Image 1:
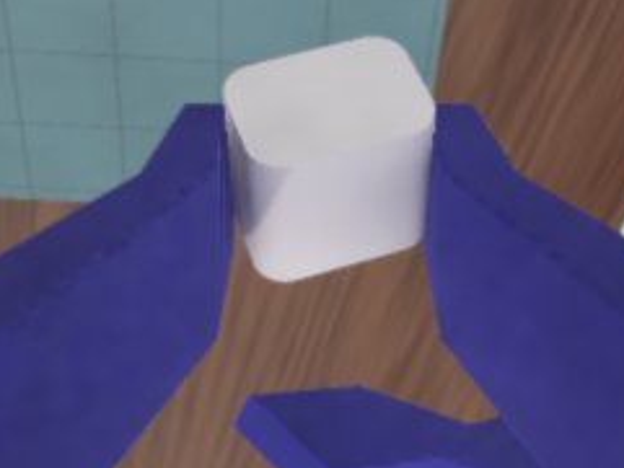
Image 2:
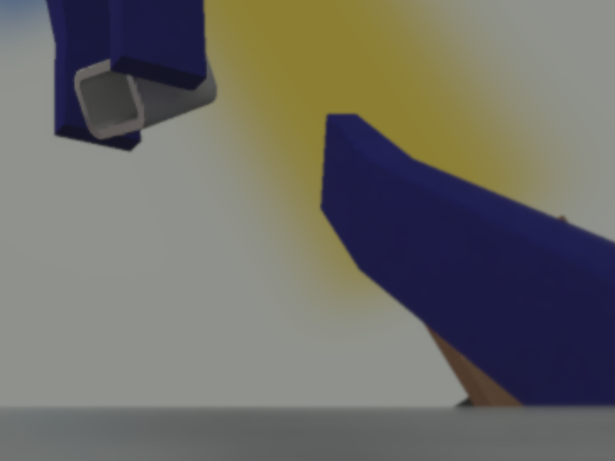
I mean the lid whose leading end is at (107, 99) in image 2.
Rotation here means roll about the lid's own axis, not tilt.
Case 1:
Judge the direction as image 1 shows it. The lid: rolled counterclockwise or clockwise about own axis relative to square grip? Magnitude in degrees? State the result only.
counterclockwise, 19°

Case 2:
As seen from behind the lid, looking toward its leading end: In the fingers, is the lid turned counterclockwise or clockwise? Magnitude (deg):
counterclockwise, 19°

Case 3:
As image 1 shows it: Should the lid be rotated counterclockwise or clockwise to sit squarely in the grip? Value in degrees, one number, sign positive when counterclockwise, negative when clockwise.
-19

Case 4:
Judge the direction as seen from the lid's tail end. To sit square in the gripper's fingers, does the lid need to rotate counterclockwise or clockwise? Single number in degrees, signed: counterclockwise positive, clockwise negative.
-19
